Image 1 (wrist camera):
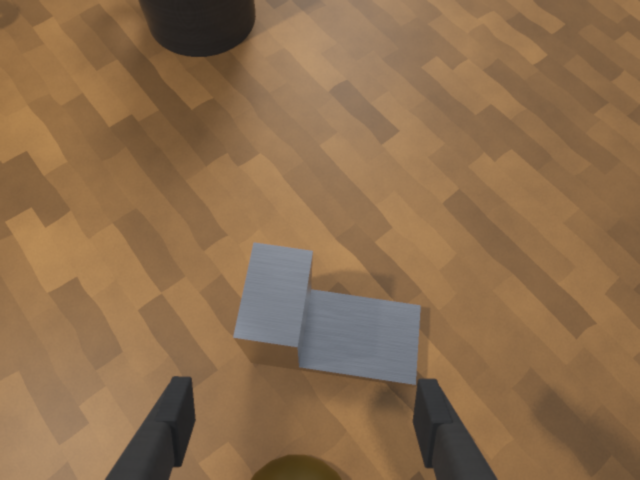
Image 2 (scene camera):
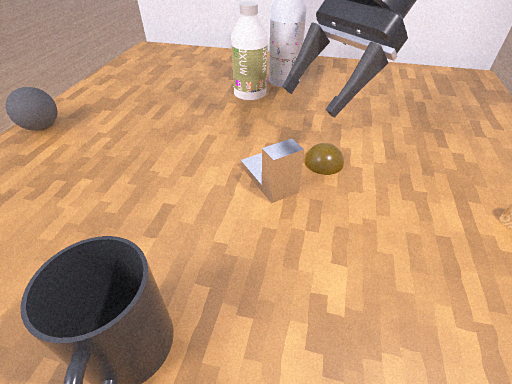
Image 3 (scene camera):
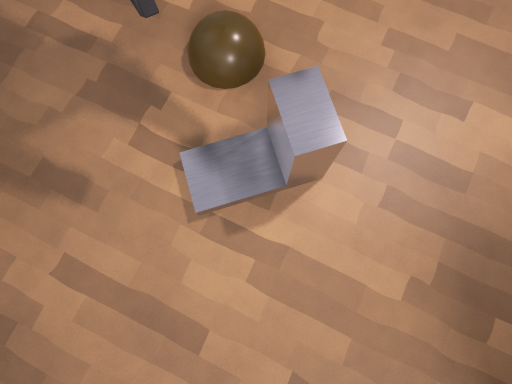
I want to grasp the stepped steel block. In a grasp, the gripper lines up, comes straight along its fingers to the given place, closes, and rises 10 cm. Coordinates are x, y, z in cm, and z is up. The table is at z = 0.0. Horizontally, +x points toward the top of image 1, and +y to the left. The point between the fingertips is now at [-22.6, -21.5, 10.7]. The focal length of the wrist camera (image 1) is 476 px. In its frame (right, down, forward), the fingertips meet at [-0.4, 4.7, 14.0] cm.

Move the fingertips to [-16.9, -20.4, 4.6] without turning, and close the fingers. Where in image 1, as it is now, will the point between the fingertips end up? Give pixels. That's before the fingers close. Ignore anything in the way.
[282, 277]

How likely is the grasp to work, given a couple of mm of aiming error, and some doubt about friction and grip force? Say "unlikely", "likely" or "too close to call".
likely
